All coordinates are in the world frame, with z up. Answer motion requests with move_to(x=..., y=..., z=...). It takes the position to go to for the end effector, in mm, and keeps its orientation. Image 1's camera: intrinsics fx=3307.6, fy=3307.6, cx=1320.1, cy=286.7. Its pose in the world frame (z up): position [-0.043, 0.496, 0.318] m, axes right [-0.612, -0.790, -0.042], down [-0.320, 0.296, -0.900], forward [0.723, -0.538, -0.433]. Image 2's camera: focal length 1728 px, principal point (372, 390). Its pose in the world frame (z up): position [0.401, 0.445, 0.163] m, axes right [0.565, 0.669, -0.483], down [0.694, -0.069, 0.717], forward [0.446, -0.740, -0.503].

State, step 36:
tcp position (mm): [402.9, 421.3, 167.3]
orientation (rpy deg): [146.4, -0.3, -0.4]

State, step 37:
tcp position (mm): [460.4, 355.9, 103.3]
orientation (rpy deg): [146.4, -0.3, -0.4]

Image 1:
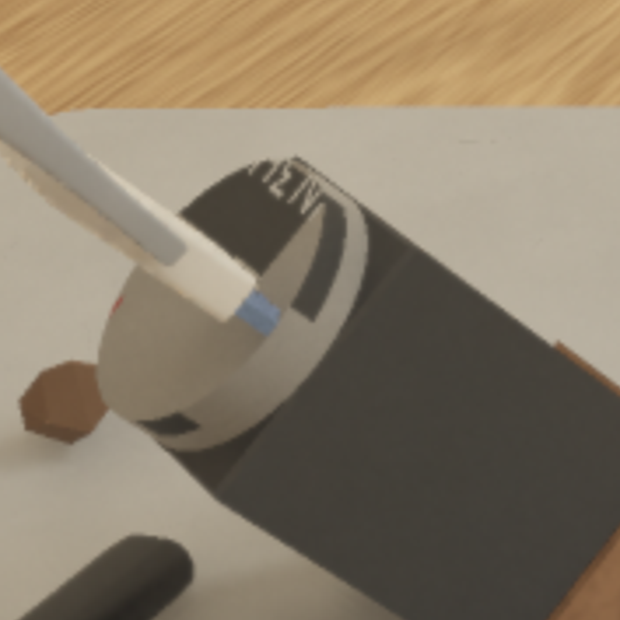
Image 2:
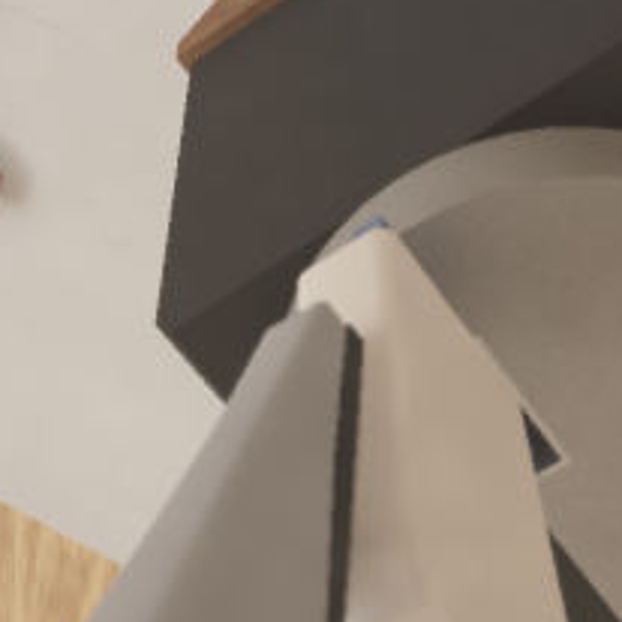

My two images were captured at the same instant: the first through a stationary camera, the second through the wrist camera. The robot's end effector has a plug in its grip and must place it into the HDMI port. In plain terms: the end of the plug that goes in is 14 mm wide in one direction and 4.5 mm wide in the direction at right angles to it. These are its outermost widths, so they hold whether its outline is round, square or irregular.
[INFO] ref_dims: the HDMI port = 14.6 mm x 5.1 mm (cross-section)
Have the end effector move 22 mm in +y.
move_to(x=460.4, y=377.9, z=103.3)
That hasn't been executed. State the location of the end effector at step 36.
[402.9, 421.3, 167.3]
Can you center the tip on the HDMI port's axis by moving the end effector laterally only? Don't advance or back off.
move_to(x=476.5, y=355.1, z=103.9)
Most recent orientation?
[146.4, -0.3, -0.4]
